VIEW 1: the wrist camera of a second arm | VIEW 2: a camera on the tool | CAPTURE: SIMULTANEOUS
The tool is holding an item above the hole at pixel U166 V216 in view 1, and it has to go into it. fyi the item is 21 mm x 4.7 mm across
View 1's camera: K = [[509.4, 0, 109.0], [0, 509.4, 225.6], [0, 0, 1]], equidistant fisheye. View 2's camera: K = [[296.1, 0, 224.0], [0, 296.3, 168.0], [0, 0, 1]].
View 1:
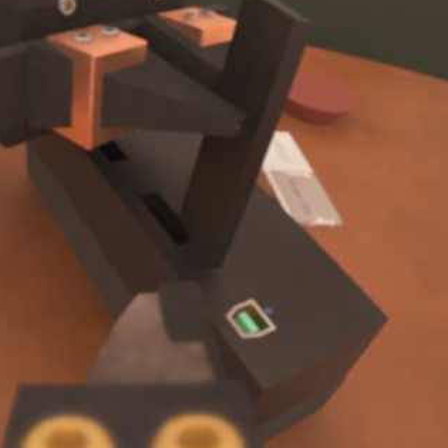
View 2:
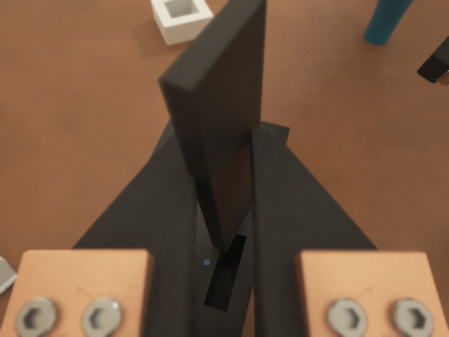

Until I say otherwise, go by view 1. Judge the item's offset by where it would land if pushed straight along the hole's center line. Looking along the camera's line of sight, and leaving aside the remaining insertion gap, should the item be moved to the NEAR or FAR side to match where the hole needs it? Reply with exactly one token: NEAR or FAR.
FAR

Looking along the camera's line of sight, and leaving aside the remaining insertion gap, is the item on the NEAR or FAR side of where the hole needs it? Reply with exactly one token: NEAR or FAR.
NEAR

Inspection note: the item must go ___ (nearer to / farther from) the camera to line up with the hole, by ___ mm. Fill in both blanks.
Farther from, 10 mm

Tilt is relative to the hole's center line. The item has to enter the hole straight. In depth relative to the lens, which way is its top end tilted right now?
Away from the lens

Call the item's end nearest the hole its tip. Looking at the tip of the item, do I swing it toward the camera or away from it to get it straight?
Away

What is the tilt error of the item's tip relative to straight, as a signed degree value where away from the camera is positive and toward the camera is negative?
-3°

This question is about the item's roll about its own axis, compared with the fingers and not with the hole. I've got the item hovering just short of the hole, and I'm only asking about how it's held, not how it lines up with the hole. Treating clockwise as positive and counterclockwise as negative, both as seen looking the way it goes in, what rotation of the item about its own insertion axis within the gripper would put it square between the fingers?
-29°

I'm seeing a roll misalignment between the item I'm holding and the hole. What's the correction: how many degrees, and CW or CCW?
12° CCW

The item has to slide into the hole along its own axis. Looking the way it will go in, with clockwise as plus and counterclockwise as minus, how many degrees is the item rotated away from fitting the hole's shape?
+12°

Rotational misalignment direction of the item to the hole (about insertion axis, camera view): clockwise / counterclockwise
clockwise

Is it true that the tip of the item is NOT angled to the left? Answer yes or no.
no

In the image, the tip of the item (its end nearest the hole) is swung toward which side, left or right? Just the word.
left

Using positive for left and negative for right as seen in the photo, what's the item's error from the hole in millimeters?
-11 mm

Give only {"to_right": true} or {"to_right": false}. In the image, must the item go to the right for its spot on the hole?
{"to_right": false}
